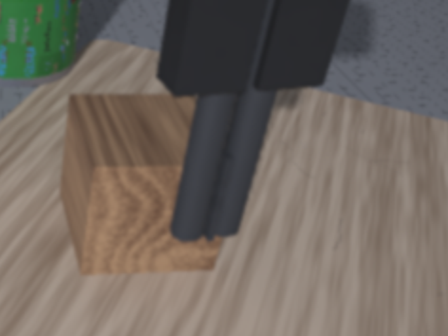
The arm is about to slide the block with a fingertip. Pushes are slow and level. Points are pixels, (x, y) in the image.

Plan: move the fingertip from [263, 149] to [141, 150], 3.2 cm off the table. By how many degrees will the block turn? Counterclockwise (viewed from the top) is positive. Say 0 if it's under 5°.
20
